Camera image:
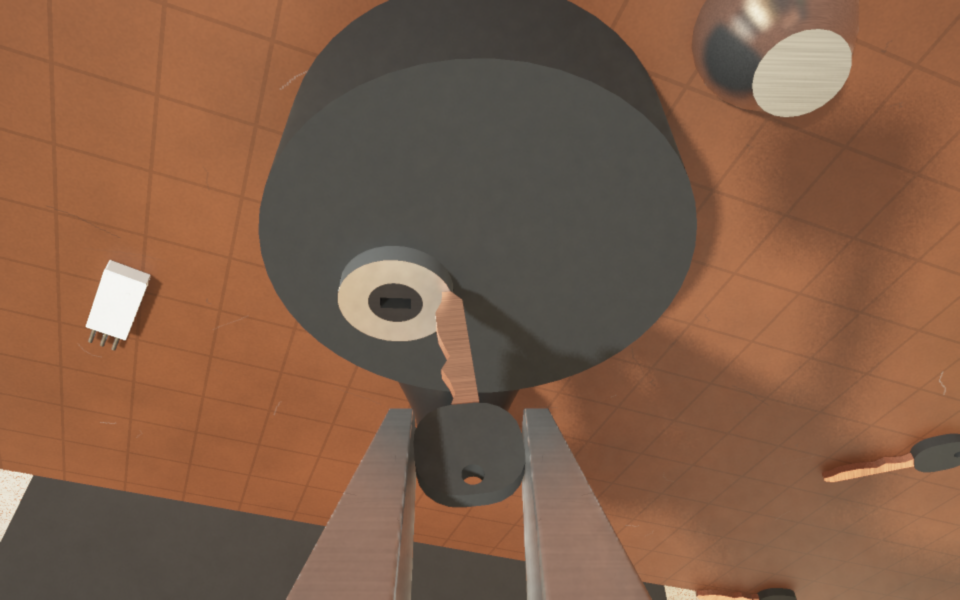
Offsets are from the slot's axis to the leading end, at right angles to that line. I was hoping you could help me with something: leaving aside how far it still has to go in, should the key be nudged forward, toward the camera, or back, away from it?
back

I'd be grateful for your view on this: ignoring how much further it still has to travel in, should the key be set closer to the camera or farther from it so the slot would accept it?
farther

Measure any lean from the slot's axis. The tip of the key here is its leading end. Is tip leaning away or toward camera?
away

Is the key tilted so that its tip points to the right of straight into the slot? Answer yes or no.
no

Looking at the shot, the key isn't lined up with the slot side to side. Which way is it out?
Right
